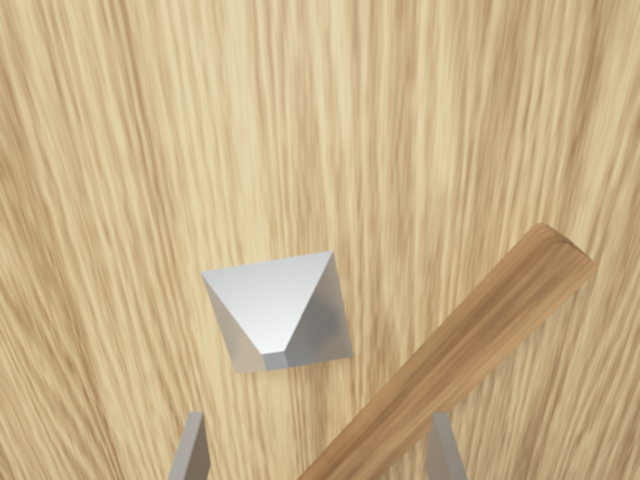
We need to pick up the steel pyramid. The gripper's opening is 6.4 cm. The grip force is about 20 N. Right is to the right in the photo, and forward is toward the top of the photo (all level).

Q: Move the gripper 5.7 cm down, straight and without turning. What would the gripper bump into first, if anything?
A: The steel pyramid
